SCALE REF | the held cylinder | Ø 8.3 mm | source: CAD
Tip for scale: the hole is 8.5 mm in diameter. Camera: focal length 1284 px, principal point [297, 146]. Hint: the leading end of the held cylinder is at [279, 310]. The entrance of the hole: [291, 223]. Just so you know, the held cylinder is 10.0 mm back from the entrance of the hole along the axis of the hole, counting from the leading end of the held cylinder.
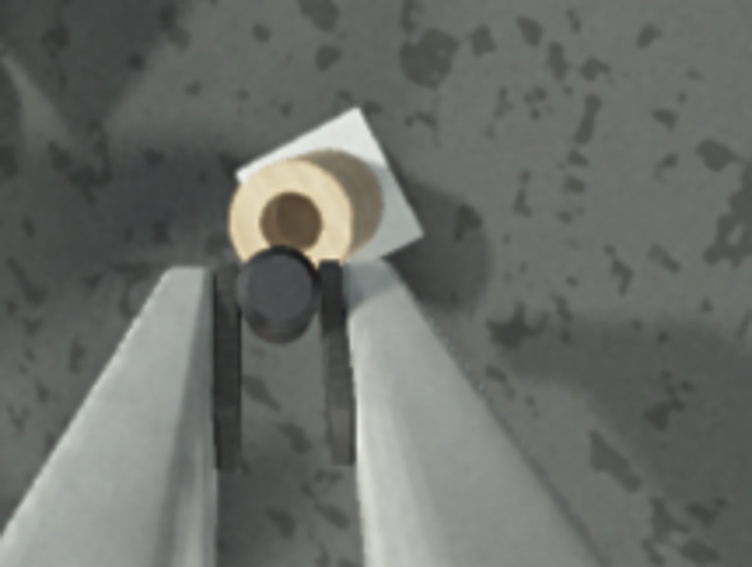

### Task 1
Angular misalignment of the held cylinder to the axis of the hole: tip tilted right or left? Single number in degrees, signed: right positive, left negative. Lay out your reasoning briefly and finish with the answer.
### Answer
Tip at [279, 310]
30 mm back along its center line: [279, 292]
If it were straight, that would be at [205, 368]
The difference has a component of 69.5 px right
At about 9.75 px/mm, that's 69.5 / 9.75 = 7.1 mm
Its rear end leans asin(7.1 / 30) = 14° that way, so its tip points left
=> -14

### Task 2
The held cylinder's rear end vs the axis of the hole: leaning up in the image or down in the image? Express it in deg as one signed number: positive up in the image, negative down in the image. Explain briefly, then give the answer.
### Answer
Tip at [279, 310]
30 mm back along its center line: [279, 292]
If it were straight, that would be at [205, 368]
The difference has a component of 75.7 px up in the image
At about 10.0 px/mm, that's 75.7 / 10.0 = 7.6 mm
Its rear end leans asin(7.6 / 30) = 15° that way, so its tip points down in the image
=> 15

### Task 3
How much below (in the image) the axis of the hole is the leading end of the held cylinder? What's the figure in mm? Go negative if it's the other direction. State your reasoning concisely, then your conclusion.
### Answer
Tip at [279, 310], hole at [291, 223]
Gap along the axis ≈ 10.0 mm
Pushed straight in, it lands at [297, 296]
Its miss has a component of 72.1 px down in the image
Scale that way ≈ 7.69 px/mm
Offset = 72.1 / 7.69 = 9.4 mm
=> 9.4
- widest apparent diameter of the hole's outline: 66 px
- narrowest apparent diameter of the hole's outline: 63 px
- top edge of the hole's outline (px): [291, 190]
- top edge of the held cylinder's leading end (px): [279, 285]
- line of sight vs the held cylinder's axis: 3°
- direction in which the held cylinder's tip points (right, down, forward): [-0.02, 0.18, 0.98]
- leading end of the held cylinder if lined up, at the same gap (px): [271, 234]
